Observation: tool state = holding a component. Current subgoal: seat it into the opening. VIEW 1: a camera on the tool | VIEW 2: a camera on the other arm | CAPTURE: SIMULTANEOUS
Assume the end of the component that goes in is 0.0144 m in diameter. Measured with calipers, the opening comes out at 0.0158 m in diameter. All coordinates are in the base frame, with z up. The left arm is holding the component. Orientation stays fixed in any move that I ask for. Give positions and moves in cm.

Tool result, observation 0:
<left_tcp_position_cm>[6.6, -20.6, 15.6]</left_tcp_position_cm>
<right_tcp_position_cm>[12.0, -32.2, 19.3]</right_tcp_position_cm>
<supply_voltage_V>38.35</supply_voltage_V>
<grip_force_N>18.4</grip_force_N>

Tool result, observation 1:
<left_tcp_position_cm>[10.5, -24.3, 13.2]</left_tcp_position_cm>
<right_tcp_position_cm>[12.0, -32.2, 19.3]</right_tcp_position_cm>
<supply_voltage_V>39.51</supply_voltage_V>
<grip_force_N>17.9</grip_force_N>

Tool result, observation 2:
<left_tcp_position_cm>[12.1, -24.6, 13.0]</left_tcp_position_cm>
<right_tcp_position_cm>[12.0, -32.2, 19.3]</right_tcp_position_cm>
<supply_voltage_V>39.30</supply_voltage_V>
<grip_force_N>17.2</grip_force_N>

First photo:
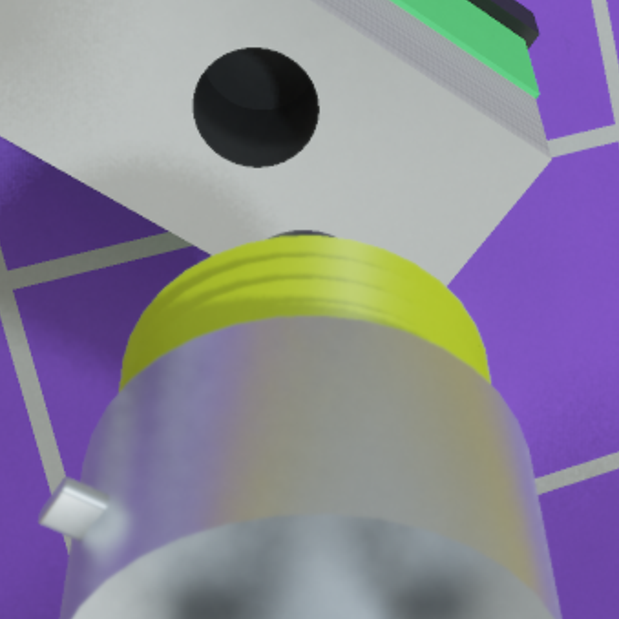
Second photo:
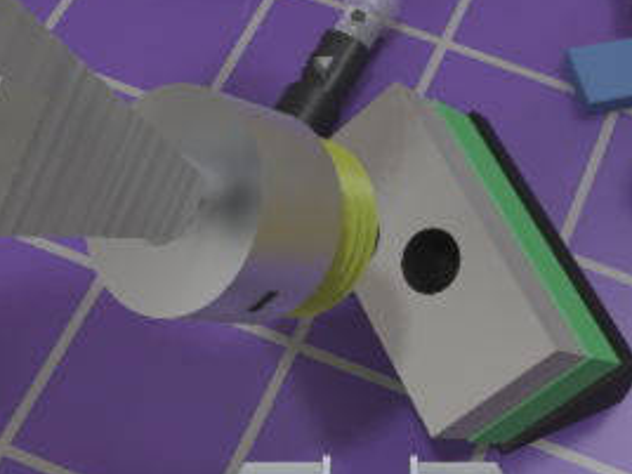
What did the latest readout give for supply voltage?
39.30 V

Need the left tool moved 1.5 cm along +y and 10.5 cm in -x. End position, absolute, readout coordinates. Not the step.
[1.6, -23.1, 13.0]
